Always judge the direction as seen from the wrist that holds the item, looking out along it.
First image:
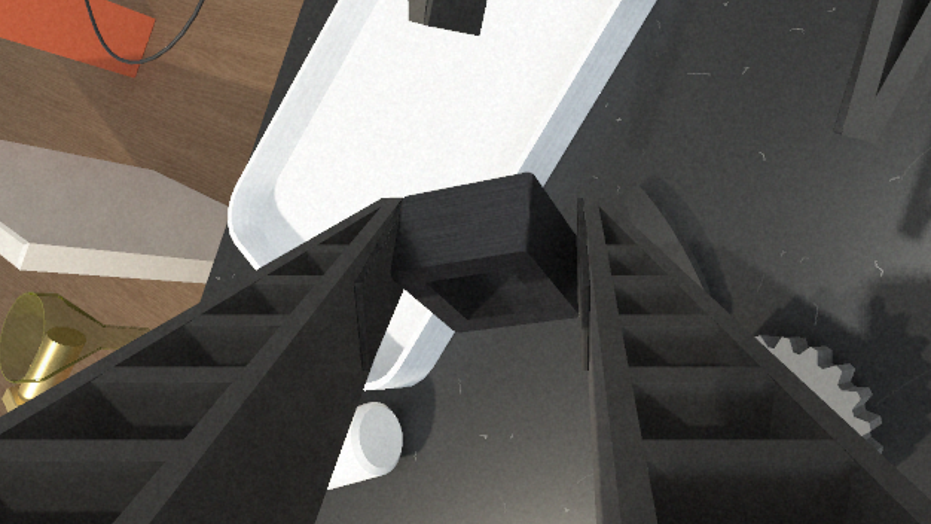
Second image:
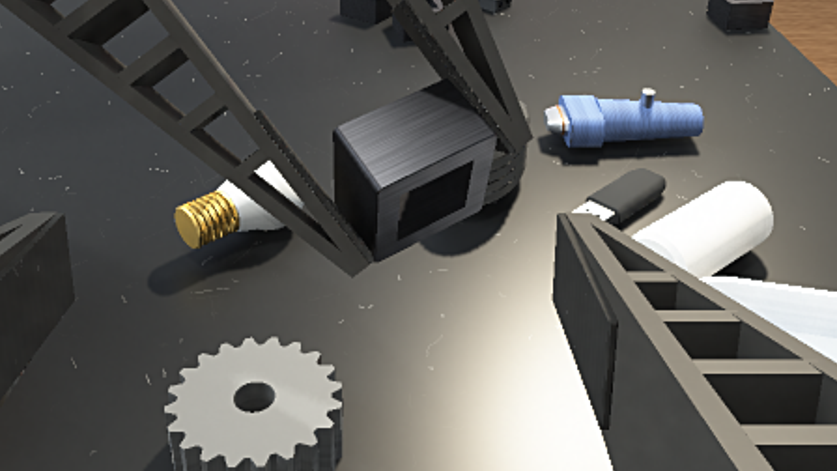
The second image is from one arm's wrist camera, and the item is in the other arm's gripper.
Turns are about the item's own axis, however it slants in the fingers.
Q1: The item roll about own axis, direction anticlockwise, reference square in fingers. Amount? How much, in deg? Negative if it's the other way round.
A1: 20.8
